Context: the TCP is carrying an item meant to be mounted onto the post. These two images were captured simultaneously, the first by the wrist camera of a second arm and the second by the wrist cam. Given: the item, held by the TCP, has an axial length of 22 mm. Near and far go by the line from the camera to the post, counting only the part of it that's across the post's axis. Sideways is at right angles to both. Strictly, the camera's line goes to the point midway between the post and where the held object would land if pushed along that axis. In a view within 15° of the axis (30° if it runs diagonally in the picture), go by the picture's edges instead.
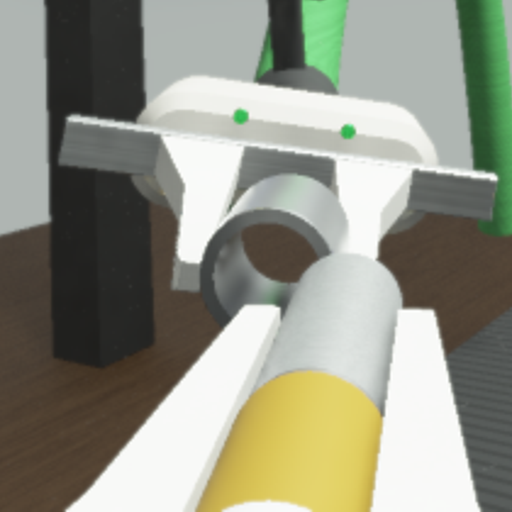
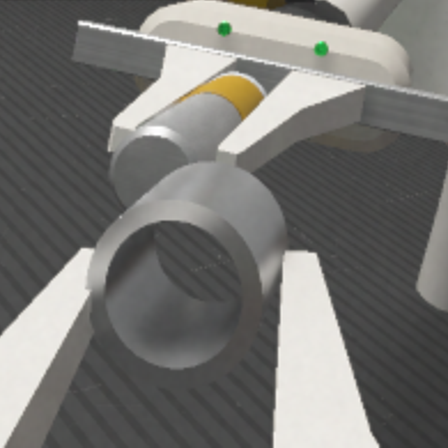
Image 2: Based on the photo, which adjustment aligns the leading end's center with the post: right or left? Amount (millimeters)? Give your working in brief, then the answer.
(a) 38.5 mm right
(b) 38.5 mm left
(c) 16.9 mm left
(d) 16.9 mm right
Leading end at (212, 240), post at (152, 176)
Gap along the axis ≈ 16.2 mm
Pushed straight on, it lands at (234, 209)
Its miss has a component of 82.9 px right
Scale that way ≈ 4.91 px/mm
Offset = 82.9 / 4.91 = 16.9 mm
So: c

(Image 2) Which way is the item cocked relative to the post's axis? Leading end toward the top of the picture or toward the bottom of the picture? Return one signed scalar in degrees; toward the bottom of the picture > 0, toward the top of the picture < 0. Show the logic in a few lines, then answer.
Leading end at (212, 240)
20 mm back along its center line: (176, 289)
If it were straight, that would be at (176, 289)
The difference has a component of 0.0 px toward the top of the picture
At about 6.93 px/mm, that's 0.0 / 6.93 = 0.0 mm
Its rear end leans asin(0.0 / 20) = 0° that way
So: 0

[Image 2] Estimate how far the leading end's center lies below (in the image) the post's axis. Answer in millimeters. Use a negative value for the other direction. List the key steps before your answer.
Leading end at (212, 240), post at (152, 176)
Gap along the axis ≈ 16.2 mm
Pushed straight on, it lands at (234, 209)
Its miss has a component of 29.5 px toward the bottom of the picture
Scale that way ≈ 5.2 px/mm
Offset = 29.5 / 5.2 = 5.7 mm
So: +5.7
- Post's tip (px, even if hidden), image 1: (348, 303)
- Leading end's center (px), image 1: (267, 276)
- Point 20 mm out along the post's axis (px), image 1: (360, 258)
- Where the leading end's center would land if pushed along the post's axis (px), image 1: (247, 316)
